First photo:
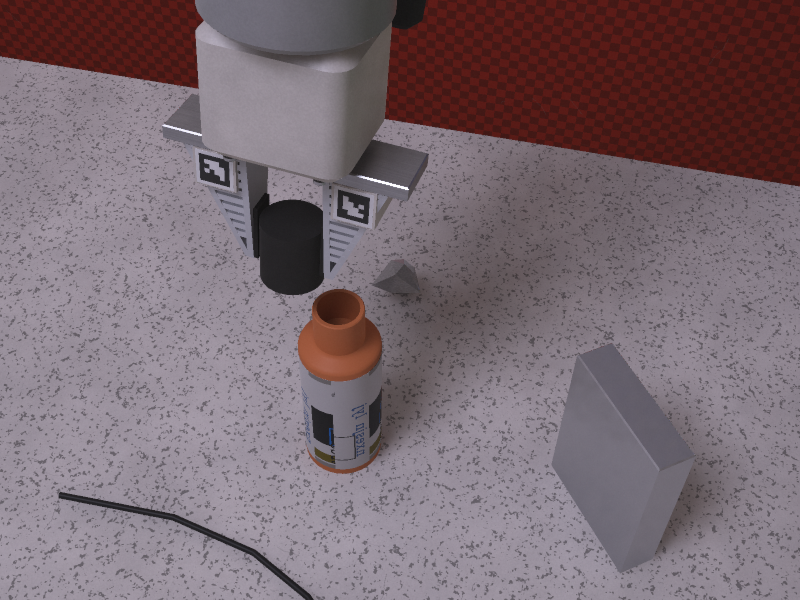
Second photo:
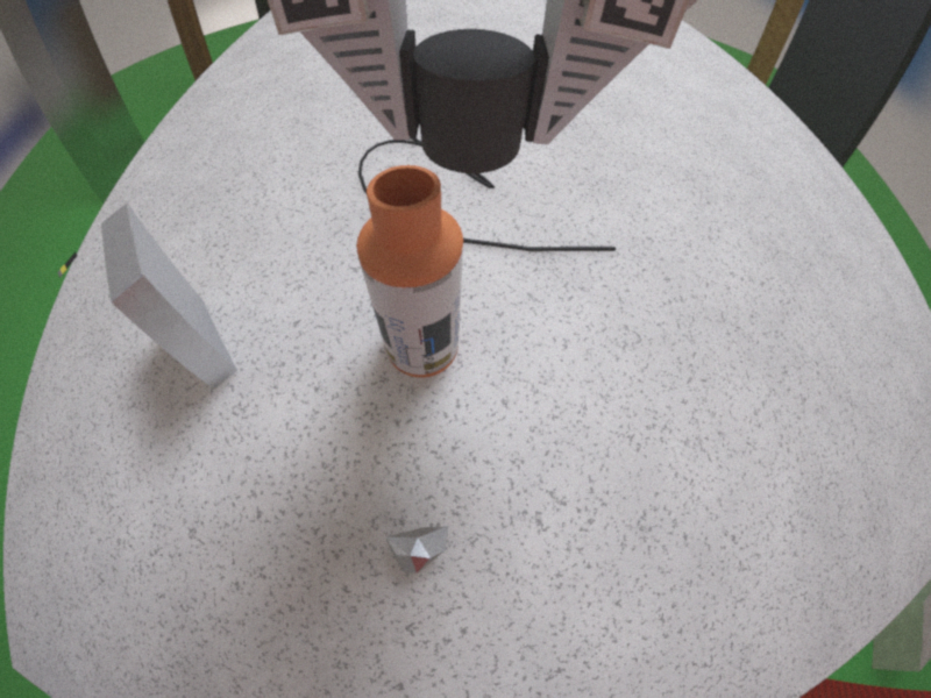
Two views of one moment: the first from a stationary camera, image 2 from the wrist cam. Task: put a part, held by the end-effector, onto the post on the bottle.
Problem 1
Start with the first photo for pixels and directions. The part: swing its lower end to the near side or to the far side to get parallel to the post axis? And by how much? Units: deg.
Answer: far side, 6 deg
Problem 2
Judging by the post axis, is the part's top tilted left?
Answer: no
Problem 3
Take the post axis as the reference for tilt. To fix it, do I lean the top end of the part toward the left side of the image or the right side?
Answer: Left side
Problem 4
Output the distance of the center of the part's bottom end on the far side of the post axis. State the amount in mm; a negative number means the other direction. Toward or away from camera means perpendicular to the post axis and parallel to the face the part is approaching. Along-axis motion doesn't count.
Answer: 6
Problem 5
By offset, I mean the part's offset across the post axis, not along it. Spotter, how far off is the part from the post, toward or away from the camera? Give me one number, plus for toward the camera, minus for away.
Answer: -6 mm
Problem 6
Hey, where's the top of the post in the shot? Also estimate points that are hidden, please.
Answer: (338, 308)
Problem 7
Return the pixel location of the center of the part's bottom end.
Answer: (292, 273)
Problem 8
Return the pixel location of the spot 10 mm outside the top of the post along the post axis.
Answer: (337, 292)
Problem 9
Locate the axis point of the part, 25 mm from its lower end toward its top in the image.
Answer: (293, 225)
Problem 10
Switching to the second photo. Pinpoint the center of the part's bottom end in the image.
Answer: (471, 141)
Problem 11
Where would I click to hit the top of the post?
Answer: (403, 186)
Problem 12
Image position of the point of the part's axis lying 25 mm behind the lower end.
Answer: (473, 60)
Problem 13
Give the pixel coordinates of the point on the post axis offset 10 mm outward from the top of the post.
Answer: (400, 158)
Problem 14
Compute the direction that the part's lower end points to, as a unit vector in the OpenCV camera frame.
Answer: [-0.02, 0.33, 0.94]
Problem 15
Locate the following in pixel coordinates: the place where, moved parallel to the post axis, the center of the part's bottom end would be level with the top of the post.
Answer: (468, 184)
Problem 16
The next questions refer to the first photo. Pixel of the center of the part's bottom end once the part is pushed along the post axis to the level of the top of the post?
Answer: (294, 298)
